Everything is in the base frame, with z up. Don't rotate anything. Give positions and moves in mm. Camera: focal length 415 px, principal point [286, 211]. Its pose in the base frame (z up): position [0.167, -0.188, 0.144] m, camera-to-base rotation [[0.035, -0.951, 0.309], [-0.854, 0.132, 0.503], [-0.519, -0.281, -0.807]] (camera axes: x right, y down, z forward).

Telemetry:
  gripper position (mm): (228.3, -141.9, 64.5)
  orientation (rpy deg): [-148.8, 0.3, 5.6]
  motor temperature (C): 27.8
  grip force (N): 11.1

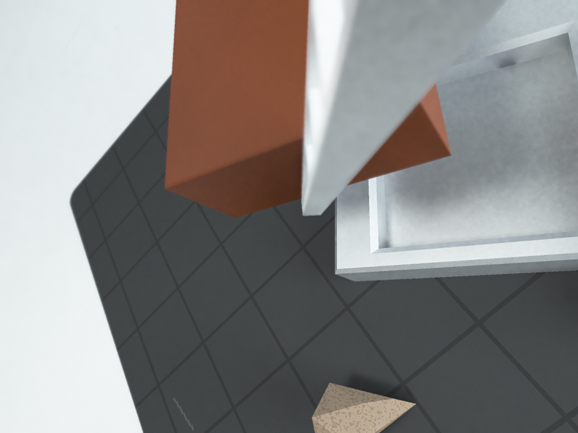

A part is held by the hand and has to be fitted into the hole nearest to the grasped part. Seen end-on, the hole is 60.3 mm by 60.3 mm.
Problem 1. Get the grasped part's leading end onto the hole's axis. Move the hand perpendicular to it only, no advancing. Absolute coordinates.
(227.8, -170.3, 64.5)
